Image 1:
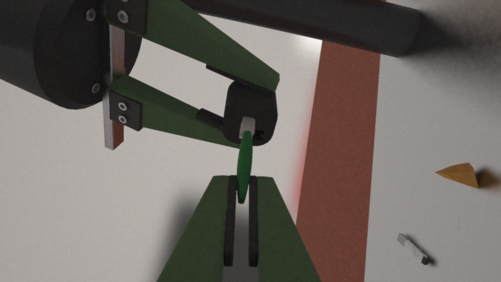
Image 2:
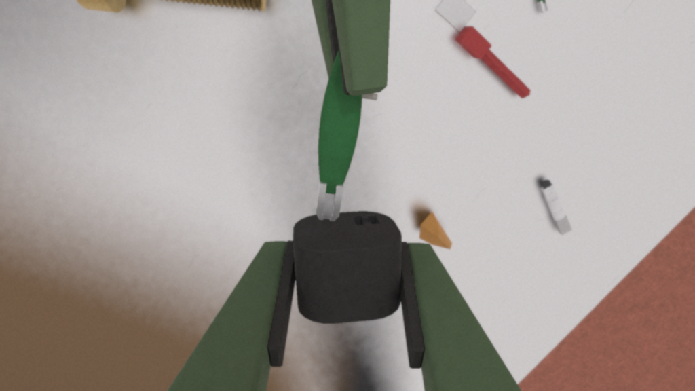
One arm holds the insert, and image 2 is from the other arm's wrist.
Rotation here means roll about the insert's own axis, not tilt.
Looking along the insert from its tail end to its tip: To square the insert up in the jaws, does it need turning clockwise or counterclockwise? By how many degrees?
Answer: 11 degrees counterclockwise
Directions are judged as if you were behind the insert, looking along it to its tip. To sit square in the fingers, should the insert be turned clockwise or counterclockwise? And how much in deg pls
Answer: 11 degrees counterclockwise
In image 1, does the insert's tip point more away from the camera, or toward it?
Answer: away
